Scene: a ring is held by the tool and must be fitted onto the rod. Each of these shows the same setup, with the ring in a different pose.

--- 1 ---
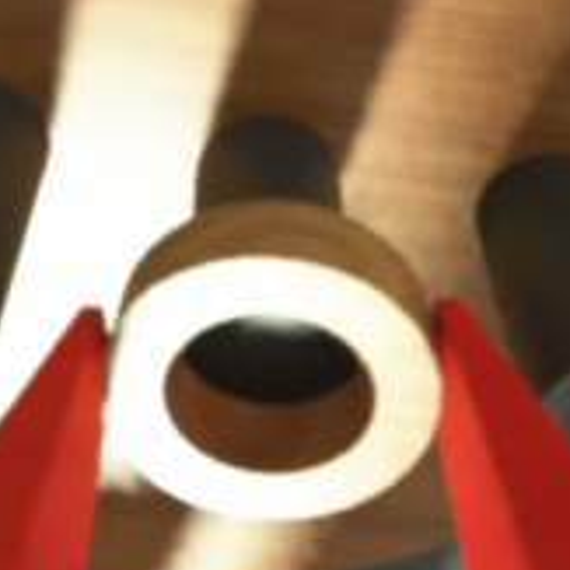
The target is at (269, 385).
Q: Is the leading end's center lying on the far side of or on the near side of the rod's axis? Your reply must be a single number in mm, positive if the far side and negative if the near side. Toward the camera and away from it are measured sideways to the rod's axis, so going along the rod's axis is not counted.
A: -10.8
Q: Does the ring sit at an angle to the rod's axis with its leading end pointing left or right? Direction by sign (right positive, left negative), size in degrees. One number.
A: 3
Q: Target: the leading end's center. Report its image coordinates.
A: (273, 330)
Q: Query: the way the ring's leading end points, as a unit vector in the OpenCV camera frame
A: [0.05, -0.47, 0.88]
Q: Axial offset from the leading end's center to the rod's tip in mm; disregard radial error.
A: 1.3 mm

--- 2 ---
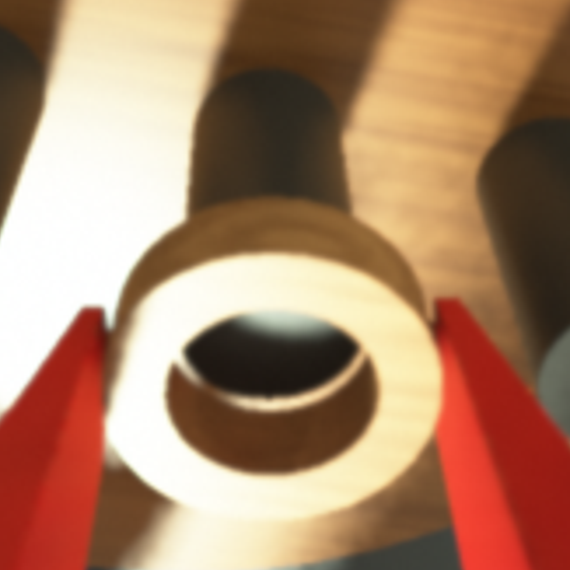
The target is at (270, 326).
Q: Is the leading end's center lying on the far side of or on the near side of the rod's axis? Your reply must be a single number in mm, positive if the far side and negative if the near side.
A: -0.1
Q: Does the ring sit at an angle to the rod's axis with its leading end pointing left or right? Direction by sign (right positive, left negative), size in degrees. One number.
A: 0
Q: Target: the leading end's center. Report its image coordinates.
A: (269, 330)
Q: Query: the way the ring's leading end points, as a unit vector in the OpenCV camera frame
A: [-0.02, -0.45, 0.89]
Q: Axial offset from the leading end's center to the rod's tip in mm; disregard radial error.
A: 1.0 mm

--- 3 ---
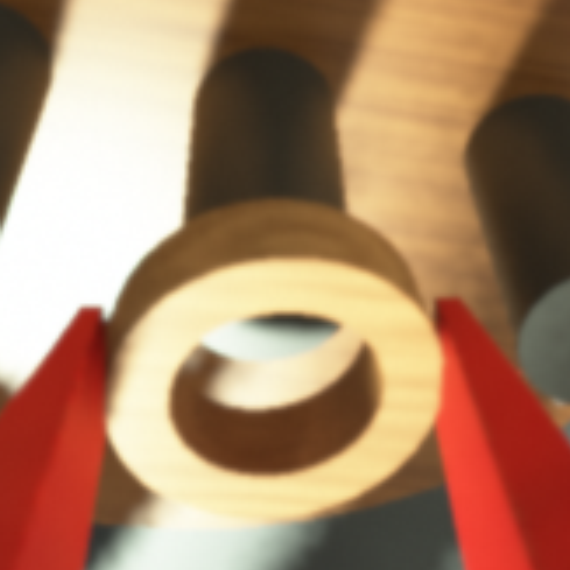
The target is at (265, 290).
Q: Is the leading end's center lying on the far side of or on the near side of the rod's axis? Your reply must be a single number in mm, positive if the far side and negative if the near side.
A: -2.1
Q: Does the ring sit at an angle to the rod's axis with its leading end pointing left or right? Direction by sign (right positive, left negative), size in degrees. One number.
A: -6
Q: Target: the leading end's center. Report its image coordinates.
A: (265, 330)
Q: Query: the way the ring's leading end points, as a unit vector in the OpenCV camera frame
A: [-0.12, -0.47, 0.88]
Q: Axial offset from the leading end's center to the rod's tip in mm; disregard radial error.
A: 11.0 mm

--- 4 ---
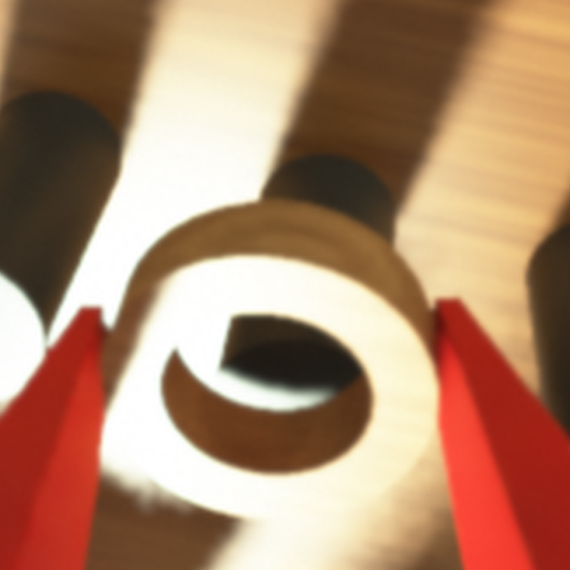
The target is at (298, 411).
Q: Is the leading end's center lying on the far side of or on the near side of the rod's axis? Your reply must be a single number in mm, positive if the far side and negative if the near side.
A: -17.9
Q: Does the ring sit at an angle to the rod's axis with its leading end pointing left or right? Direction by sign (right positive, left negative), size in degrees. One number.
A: -1
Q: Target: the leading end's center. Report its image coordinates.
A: (275, 330)
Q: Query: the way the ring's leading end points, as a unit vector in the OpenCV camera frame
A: [0.09, -0.47, 0.88]
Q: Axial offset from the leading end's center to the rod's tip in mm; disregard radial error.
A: 5.4 mm

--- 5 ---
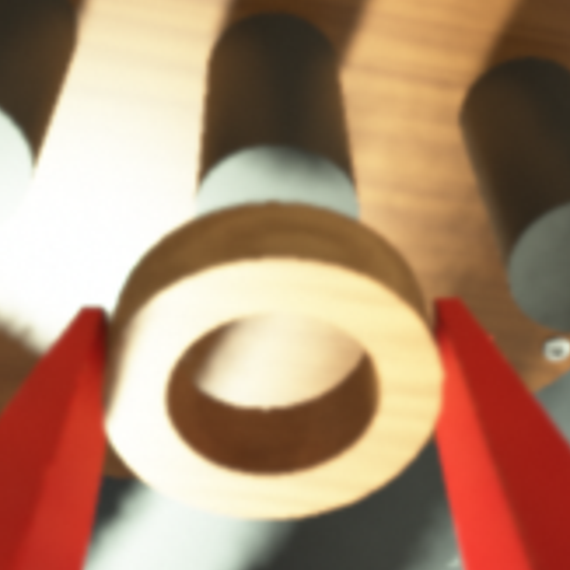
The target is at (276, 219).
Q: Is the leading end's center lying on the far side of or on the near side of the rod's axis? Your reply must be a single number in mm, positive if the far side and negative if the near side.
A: -1.3
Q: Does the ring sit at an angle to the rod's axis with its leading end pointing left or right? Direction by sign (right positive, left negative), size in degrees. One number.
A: -2
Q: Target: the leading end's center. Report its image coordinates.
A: (268, 330)
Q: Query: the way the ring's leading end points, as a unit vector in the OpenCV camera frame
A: [-0.05, -0.47, 0.88]
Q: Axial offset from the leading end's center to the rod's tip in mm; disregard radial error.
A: 28.3 mm

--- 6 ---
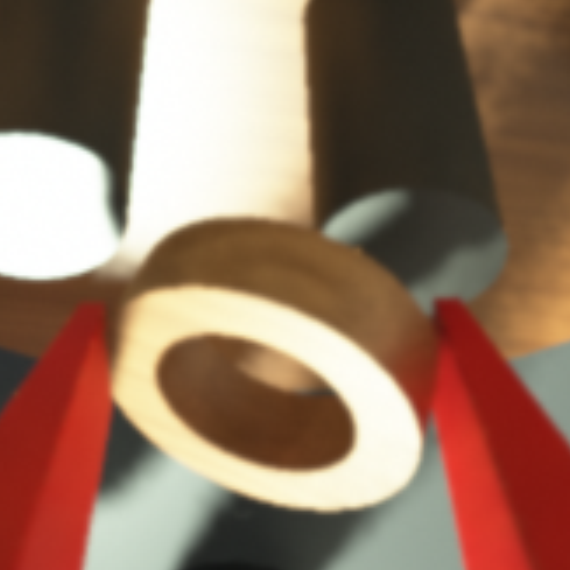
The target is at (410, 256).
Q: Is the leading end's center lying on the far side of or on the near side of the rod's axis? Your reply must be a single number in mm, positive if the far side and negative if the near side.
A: 3.3
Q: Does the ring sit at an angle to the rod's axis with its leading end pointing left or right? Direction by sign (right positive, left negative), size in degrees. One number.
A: 20
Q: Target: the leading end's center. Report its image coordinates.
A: (286, 328)
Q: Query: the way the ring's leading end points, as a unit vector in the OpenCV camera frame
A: [0.32, -0.61, 0.72]
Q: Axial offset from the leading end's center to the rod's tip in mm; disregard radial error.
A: 7.8 mm

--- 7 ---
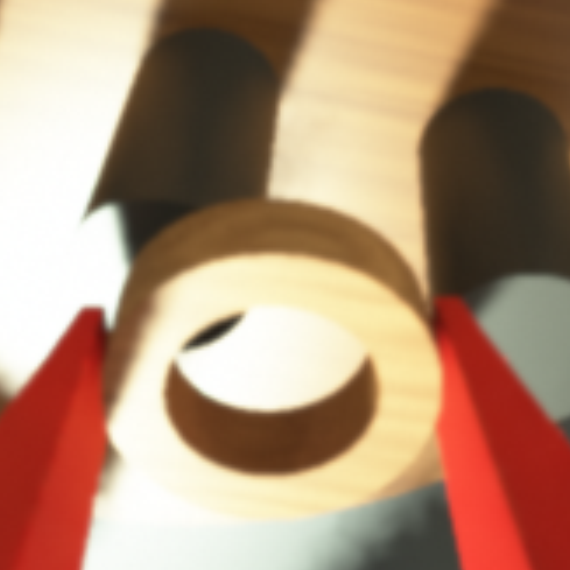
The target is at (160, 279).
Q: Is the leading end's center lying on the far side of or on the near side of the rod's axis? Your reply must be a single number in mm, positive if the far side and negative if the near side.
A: 1.8
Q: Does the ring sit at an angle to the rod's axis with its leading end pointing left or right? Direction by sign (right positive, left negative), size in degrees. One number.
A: -4
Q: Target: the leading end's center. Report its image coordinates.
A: (270, 330)
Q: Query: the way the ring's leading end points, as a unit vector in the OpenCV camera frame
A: [-0.01, -0.45, 0.89]
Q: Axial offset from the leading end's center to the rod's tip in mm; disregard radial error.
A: 4.2 mm

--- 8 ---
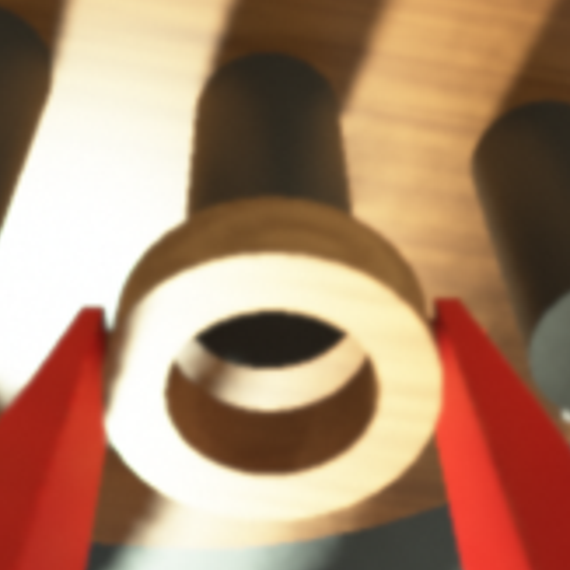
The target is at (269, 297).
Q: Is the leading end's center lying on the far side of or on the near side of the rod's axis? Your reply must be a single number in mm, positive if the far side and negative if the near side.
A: 0.0
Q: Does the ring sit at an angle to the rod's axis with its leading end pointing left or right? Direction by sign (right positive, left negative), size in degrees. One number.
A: 0
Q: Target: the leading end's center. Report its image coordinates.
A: (270, 330)
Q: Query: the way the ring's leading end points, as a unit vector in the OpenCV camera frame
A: [-0.01, -0.45, 0.89]
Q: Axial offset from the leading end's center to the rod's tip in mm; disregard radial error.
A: 7.1 mm
